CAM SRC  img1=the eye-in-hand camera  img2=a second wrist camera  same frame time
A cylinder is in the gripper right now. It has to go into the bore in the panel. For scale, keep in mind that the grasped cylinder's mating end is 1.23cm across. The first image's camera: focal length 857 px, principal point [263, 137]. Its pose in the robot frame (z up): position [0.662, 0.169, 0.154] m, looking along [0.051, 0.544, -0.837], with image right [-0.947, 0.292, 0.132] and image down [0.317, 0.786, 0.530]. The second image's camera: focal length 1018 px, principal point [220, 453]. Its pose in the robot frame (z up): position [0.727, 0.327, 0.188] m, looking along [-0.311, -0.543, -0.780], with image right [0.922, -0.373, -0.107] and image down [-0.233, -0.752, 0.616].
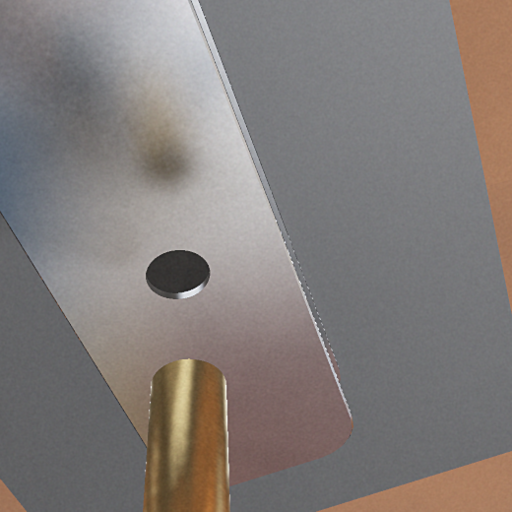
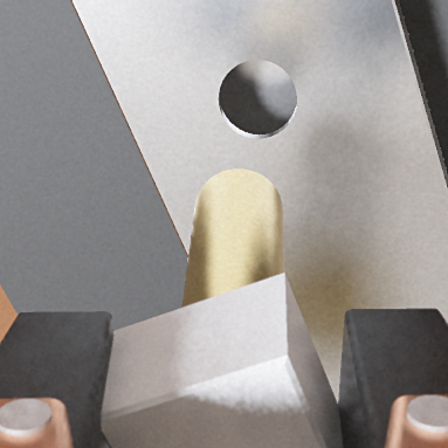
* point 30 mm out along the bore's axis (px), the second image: [240, 175]
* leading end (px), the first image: [188, 385]
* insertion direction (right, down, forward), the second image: [0.11, -0.62, 0.78]
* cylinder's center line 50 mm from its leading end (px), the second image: [228, 426]
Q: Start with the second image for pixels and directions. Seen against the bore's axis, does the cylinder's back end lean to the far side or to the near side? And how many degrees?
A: near side, 1°
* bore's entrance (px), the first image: [178, 275]
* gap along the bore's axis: 32 mm
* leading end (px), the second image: [238, 211]
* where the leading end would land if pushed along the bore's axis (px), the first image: [178, 258]
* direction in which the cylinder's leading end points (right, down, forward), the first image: [-0.06, -0.53, 0.85]
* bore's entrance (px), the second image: [257, 100]
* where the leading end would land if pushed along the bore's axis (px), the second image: [256, 126]
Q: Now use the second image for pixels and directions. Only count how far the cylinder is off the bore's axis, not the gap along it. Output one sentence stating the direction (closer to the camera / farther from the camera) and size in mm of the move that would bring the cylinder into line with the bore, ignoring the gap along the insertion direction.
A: Move it 4 mm closer to the camera.
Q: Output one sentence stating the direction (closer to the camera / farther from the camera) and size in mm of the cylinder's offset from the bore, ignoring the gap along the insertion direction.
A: The cylinder is 4 mm farther from the camera.
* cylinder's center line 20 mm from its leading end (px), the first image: [186, 493]
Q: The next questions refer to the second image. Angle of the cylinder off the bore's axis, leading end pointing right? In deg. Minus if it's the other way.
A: -4
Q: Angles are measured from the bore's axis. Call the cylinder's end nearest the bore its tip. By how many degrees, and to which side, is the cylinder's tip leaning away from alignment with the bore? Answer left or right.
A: 4 degrees, left
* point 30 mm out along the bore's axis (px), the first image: [186, 393]
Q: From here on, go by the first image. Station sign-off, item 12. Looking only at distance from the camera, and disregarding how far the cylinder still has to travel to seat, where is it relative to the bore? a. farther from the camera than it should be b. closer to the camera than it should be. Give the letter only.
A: b
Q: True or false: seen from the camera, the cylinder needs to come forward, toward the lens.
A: False
